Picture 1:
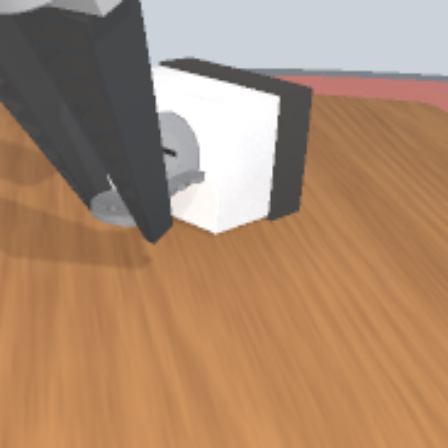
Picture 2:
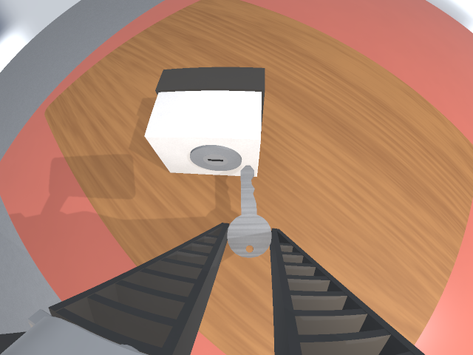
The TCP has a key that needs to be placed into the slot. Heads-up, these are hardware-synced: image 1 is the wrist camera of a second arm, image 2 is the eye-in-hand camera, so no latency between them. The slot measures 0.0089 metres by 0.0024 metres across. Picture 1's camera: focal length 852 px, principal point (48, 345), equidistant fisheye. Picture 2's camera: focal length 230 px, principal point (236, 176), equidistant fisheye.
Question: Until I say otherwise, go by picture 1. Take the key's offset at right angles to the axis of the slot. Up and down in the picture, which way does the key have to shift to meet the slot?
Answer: Up

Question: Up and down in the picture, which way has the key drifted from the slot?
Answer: Down

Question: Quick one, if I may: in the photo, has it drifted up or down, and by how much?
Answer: Down, 11 mm

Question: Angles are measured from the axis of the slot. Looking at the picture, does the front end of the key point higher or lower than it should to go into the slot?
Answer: higher

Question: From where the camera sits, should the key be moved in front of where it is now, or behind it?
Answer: behind

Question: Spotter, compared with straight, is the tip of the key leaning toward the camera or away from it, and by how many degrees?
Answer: Away from the camera, 2.4°

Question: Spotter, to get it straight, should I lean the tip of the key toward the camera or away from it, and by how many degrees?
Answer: Toward the camera, 2.4°

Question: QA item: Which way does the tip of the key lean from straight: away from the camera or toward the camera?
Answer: The tip leans 2.4° away from the camera.
